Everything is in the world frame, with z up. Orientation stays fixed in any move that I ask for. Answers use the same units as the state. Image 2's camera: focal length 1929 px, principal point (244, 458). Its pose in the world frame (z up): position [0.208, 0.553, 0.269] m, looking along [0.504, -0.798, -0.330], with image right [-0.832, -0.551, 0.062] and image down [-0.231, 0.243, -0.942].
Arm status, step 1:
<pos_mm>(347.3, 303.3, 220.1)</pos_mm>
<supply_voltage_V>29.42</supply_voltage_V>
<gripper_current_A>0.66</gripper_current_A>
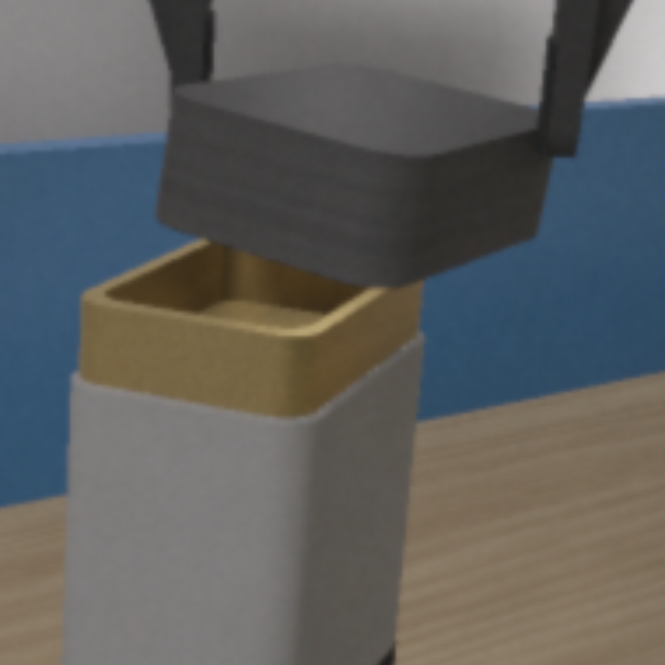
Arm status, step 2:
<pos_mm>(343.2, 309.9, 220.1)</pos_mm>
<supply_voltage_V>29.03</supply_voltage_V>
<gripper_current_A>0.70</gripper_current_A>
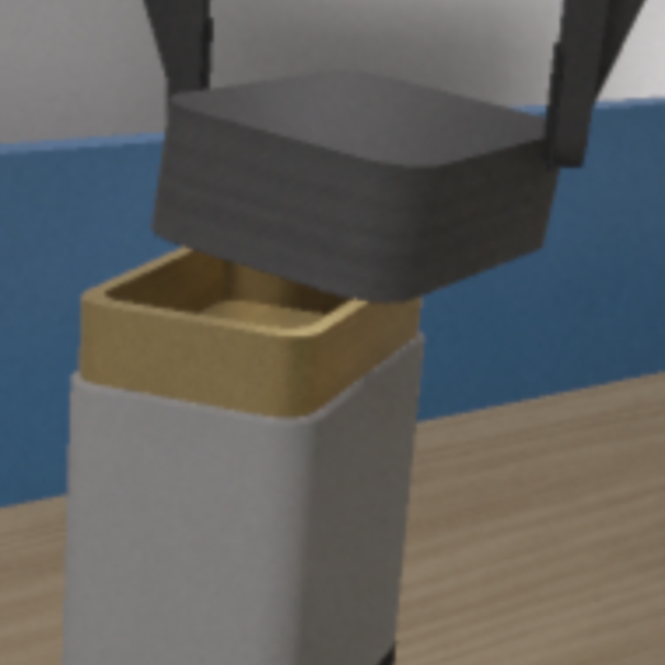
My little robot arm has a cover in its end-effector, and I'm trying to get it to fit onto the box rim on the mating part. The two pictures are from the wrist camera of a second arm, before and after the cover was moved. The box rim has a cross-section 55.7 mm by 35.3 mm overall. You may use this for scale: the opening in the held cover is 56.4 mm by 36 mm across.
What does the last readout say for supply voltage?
29.03 V
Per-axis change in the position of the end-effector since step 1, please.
(-4.1, 6.6, 0.0)
